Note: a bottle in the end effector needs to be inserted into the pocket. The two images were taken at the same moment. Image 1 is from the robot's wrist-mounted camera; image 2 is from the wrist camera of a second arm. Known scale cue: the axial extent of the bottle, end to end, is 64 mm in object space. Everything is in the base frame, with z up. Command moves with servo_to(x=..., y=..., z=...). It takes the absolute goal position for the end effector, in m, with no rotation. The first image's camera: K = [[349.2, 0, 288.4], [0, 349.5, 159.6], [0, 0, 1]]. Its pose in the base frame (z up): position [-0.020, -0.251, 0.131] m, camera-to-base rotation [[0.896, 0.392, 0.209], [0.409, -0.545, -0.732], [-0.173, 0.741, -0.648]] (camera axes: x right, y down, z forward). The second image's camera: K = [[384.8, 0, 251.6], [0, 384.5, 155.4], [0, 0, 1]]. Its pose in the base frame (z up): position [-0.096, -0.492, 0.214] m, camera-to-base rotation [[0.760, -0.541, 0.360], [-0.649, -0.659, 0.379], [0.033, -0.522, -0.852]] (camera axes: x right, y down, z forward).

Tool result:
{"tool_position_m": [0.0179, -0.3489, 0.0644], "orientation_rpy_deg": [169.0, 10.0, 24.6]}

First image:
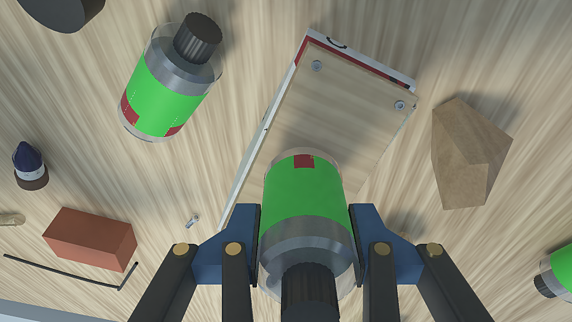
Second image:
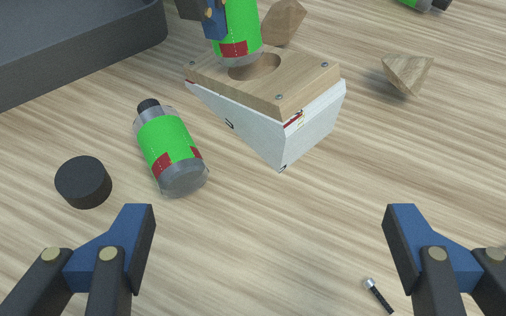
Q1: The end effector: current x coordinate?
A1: 0.0179
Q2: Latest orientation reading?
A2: [169.0, 10.0, 24.6]
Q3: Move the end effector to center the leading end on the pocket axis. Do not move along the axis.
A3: servo_to(x=0.0218, y=-0.3544, z=0.0670)
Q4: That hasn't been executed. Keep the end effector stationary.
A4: servo_to(x=0.0179, y=-0.3489, z=0.0644)
